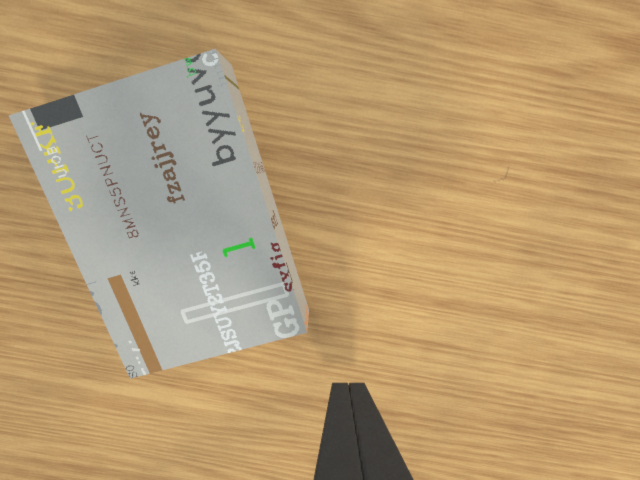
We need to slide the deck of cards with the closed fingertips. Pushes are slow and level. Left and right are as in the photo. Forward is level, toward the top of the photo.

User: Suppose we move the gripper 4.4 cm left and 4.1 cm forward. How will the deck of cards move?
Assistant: It slides along with almost no turn.
